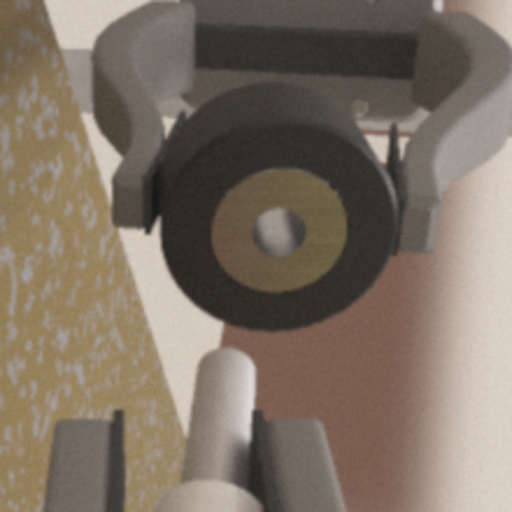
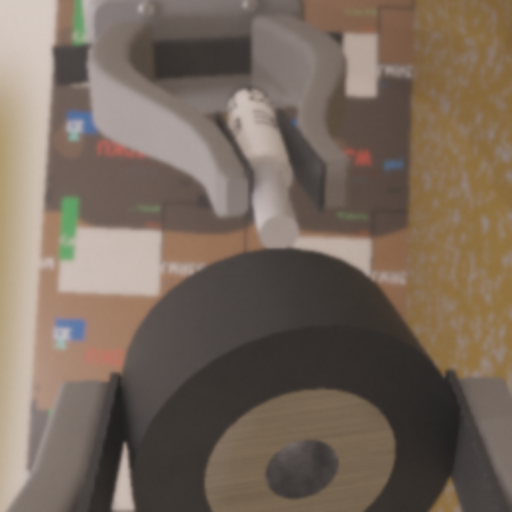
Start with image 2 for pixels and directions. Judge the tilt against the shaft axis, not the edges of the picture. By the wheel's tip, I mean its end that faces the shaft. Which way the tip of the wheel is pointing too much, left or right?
It points too much to the left.
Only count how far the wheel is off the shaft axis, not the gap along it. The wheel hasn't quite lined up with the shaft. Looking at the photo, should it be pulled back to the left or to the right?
It should be pulled back to the right.
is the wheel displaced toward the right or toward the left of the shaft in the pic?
toward the left
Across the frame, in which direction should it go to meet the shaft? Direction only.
right
